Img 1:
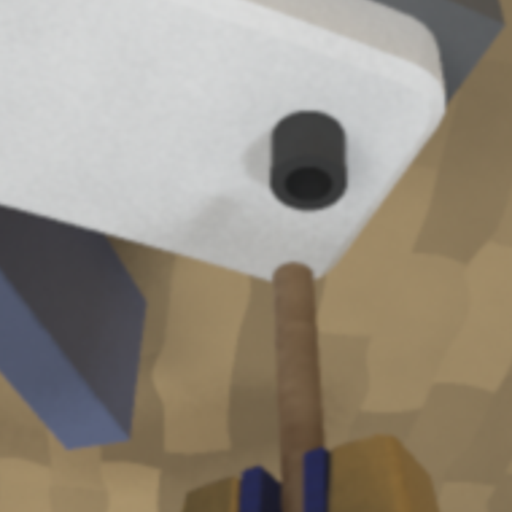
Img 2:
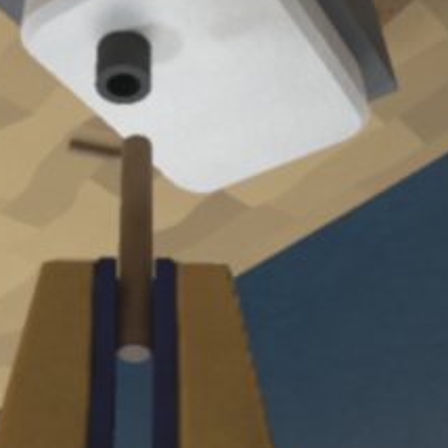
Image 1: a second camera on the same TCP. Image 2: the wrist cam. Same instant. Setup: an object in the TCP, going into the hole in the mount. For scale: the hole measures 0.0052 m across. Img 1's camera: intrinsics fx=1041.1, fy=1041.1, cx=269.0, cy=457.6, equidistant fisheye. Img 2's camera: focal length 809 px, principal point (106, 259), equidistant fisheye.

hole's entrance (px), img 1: (308, 184)
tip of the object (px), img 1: (292, 272)
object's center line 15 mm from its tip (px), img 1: (299, 399)
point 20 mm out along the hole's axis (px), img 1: (307, 326)
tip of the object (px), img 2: (137, 143)
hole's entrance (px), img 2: (123, 85)
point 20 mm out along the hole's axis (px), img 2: (120, 194)
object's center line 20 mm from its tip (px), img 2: (135, 257)
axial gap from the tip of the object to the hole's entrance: 11.6 mm
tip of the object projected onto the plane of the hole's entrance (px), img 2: (137, 83)
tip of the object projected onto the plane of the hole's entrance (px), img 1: (294, 193)
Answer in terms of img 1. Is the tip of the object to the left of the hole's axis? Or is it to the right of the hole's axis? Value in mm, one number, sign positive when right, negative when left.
-1.5
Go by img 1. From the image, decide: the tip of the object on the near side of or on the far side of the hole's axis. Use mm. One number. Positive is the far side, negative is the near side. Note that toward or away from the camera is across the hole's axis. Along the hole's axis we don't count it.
1.5
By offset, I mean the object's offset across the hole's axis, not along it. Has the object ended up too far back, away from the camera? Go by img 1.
Yes
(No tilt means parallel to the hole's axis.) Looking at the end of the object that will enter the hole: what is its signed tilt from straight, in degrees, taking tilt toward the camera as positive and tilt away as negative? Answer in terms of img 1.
5.6°
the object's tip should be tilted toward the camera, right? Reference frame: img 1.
no
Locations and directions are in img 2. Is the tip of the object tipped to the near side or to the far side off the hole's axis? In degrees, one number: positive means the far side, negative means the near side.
6.5
